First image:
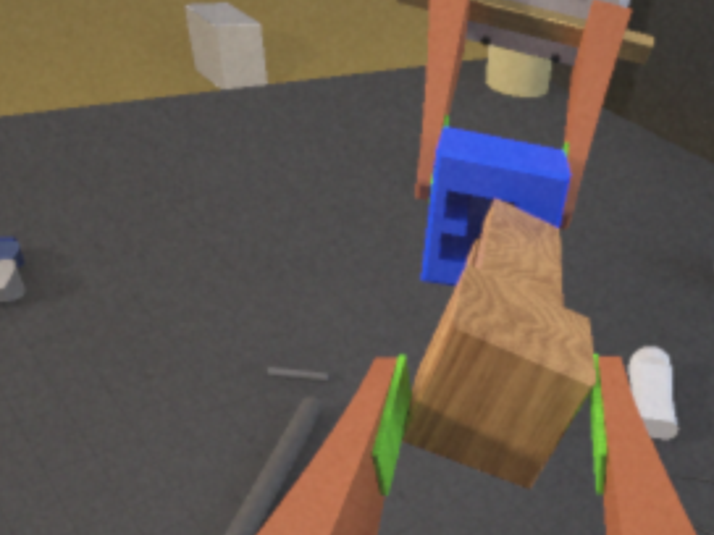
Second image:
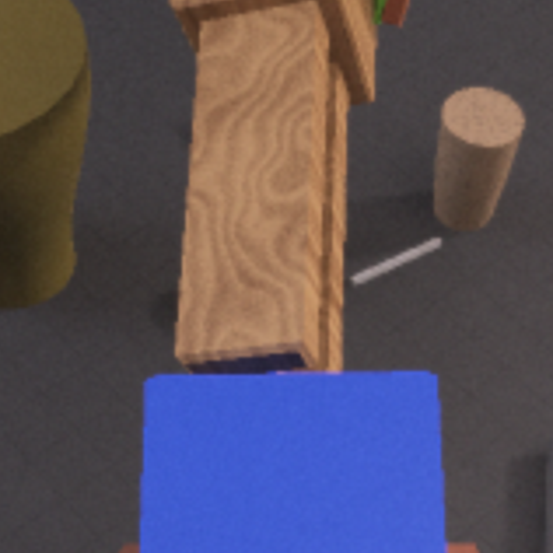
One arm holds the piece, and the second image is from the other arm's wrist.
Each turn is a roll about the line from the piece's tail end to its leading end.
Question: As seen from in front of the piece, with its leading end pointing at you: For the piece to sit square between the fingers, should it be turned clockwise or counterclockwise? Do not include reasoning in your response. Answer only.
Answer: clockwise

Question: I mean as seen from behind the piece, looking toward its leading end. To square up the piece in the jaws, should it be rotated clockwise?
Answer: no

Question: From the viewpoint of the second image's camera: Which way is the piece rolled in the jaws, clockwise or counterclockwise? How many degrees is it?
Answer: counterclockwise, 27°

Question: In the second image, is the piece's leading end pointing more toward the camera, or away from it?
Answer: toward

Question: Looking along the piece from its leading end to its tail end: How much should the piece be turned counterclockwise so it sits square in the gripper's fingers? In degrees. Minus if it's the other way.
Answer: -27
